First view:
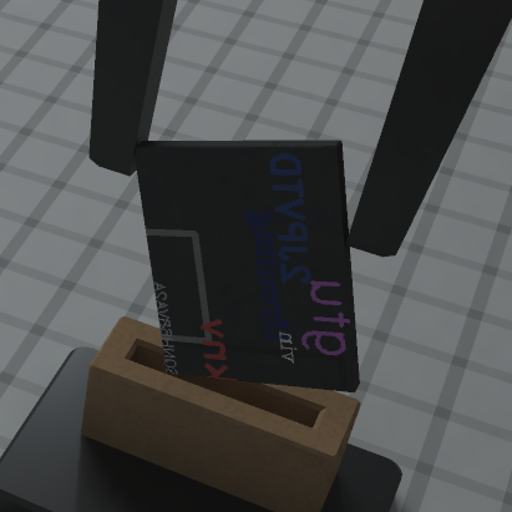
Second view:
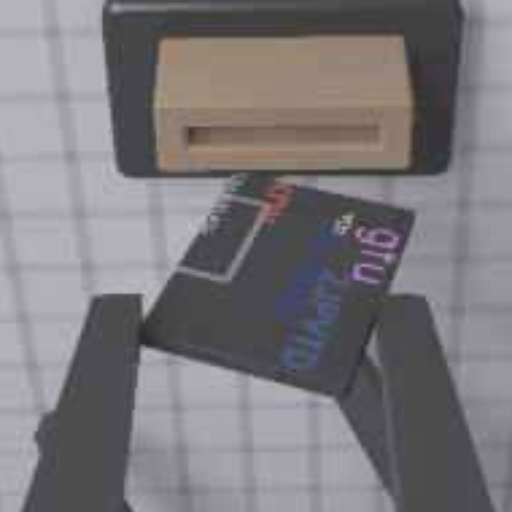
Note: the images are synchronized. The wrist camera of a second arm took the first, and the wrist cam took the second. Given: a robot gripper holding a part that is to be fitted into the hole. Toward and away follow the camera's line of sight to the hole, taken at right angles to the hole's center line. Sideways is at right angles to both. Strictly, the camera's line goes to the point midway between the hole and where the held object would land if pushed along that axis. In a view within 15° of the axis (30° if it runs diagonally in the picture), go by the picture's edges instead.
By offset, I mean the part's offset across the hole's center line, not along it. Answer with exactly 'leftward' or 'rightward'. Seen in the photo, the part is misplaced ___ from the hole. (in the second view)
rightward

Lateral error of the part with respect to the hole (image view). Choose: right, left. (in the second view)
Right

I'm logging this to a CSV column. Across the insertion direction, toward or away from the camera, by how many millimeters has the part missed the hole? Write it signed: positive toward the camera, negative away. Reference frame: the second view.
-4.0

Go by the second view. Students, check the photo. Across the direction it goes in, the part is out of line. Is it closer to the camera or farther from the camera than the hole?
Farther

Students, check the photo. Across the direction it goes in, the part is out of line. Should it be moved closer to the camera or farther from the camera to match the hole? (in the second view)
Closer

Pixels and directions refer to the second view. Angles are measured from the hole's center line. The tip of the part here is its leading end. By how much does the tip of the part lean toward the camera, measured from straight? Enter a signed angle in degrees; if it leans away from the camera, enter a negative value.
-10°

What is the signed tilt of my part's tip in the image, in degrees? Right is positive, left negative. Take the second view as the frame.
19°
